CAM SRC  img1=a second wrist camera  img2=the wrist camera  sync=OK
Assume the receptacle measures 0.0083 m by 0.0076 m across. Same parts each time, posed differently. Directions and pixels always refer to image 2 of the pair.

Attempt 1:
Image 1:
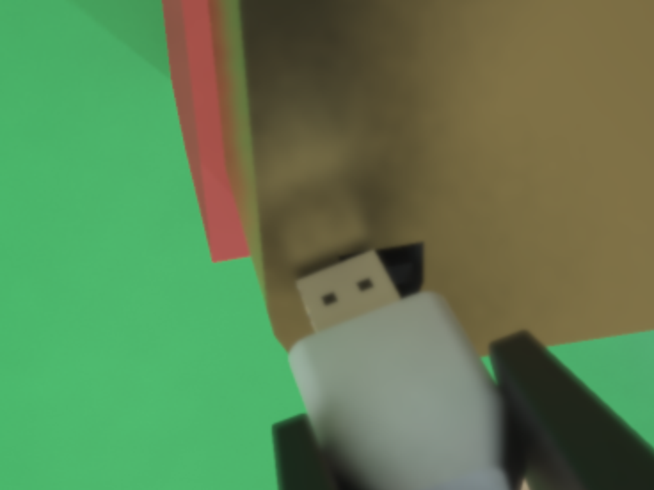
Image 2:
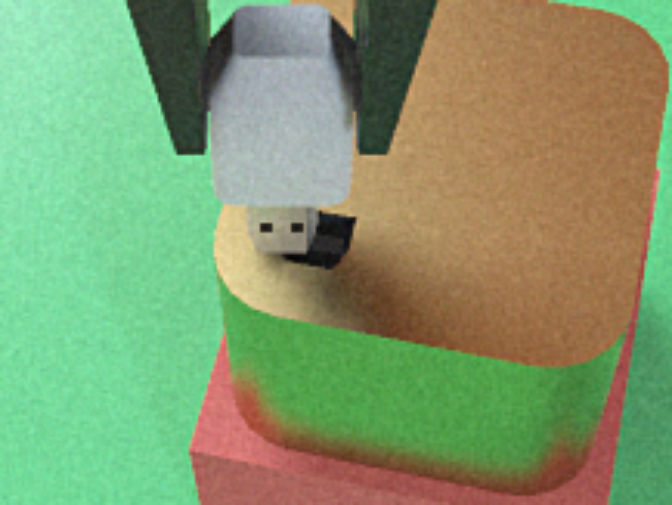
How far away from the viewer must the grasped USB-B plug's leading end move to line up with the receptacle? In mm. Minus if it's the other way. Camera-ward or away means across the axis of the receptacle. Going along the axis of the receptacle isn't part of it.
-1.1
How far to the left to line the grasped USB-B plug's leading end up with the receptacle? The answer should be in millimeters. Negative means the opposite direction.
-3.8
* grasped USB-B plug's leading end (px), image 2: (281, 227)
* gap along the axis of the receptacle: 1.0 mm

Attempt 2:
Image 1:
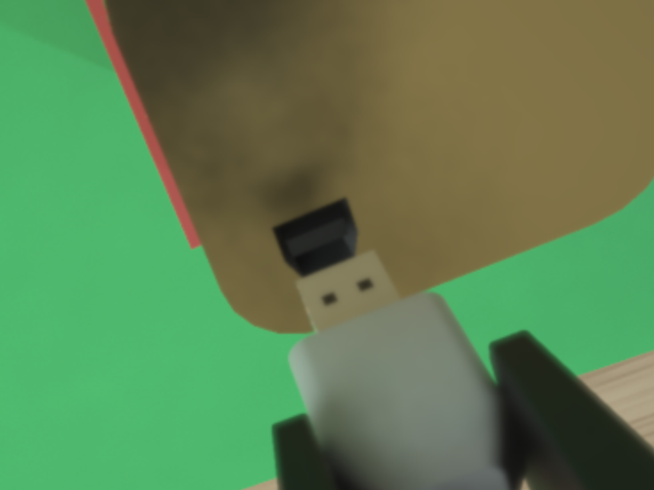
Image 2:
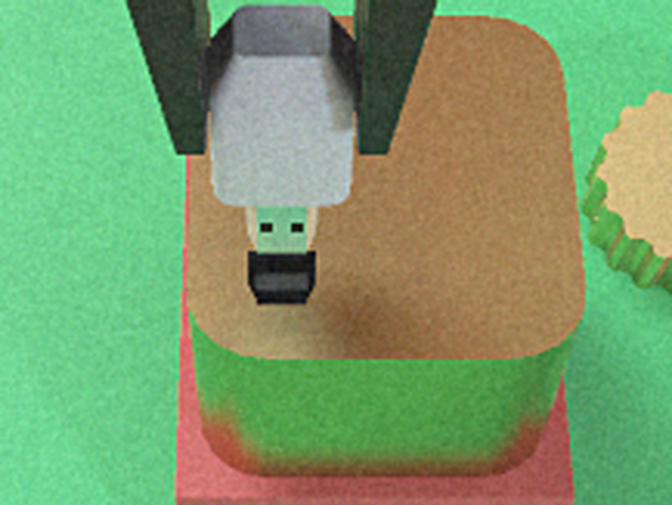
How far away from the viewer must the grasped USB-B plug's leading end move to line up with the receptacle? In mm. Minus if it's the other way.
0.0
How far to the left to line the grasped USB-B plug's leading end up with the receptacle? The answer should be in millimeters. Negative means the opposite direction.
0.0
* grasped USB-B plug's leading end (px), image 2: (281, 227)
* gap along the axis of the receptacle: 11.6 mm

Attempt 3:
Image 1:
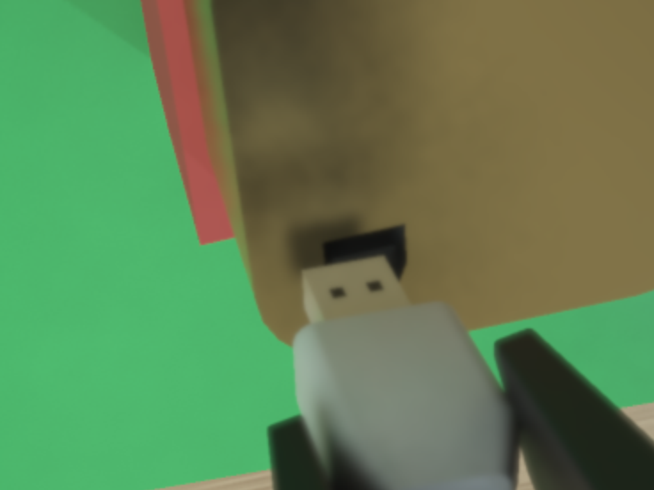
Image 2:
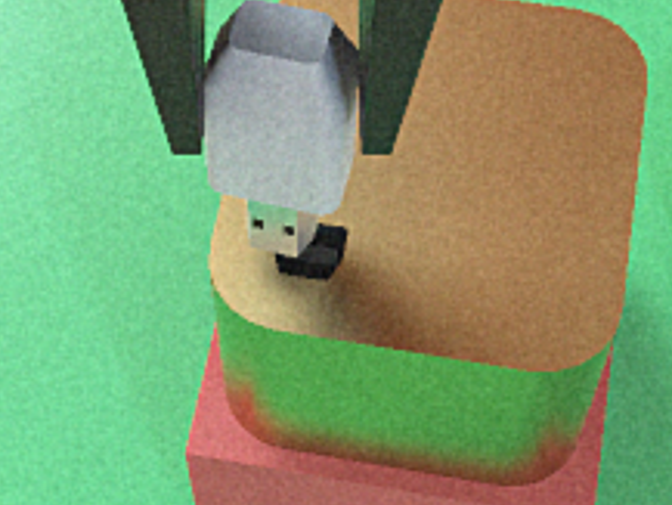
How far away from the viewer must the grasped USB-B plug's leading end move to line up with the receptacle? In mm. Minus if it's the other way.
-0.7
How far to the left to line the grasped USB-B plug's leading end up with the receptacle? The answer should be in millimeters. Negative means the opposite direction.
-3.2
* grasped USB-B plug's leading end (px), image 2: (281, 227)
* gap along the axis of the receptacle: 4.3 mm

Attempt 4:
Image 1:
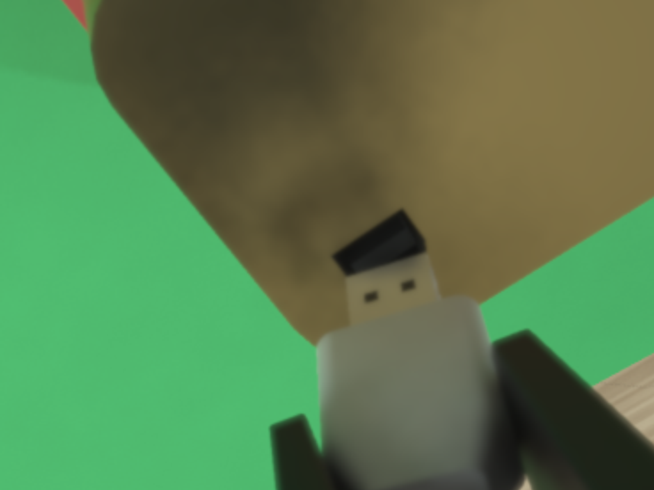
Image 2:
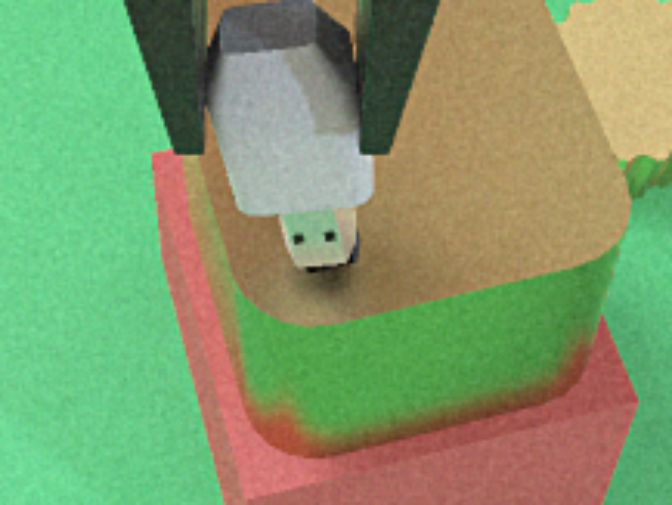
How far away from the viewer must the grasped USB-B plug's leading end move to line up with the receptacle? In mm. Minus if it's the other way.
+2.3
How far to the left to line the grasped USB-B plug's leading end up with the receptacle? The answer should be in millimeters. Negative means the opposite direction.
-0.4
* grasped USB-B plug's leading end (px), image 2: (321, 240)
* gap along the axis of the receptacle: 3.7 mm

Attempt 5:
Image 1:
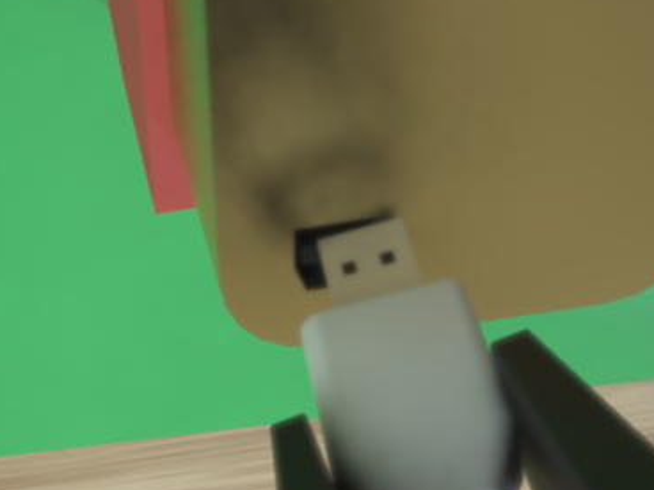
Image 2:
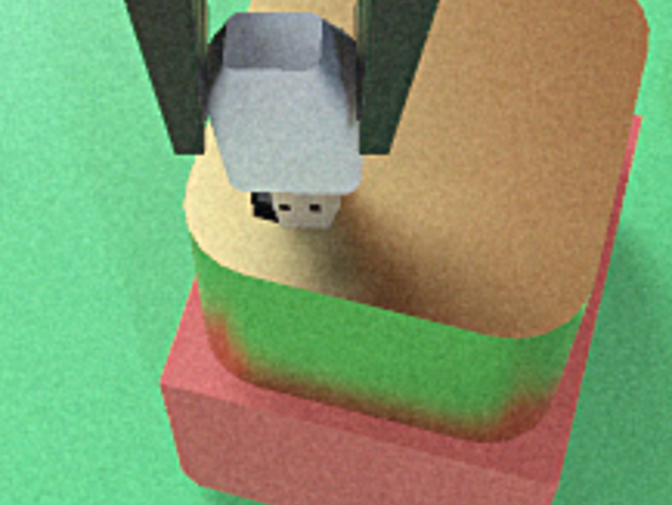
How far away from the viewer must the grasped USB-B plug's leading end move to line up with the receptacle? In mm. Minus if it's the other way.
+1.0
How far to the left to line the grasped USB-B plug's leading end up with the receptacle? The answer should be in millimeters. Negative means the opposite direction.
+2.5
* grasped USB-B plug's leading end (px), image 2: (306, 200)
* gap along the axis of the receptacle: 0.5 mm

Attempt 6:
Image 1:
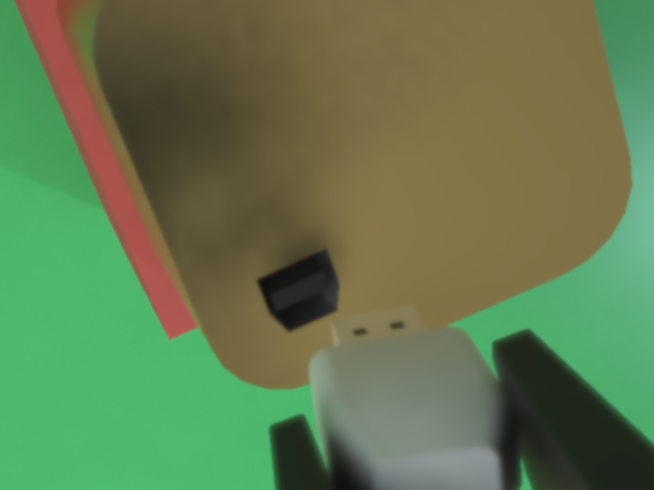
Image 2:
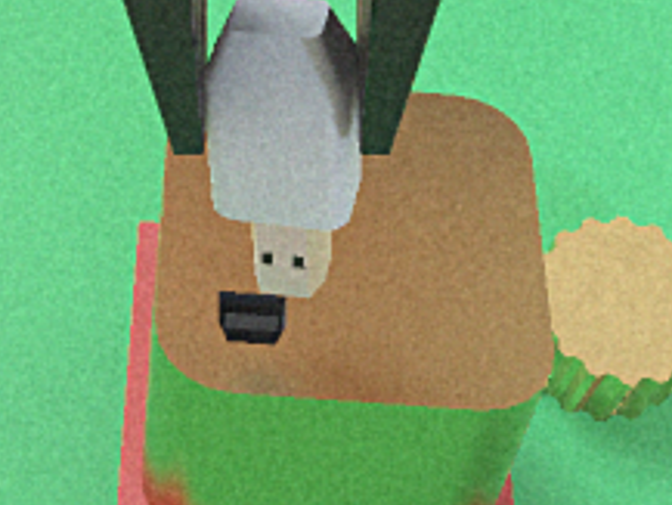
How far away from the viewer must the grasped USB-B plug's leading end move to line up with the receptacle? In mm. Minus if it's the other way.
+2.6
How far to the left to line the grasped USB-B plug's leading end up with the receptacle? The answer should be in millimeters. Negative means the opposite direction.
+3.6
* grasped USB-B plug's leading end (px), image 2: (291, 274)
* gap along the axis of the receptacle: 12.7 mm
